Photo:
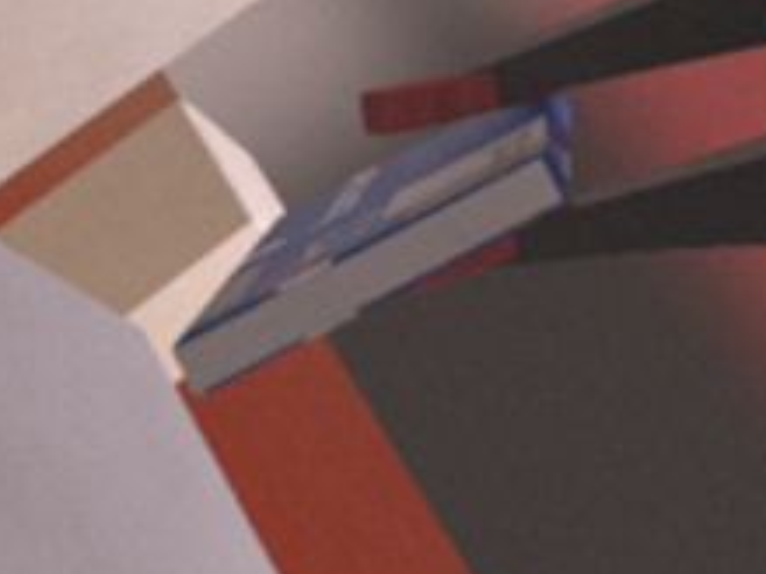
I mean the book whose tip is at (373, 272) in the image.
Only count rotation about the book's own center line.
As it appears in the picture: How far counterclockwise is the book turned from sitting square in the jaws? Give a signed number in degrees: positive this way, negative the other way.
19.5
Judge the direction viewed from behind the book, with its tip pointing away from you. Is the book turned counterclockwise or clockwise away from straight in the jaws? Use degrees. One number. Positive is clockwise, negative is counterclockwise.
19.5
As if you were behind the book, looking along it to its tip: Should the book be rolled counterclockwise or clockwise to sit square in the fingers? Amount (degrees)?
19.5° counterclockwise
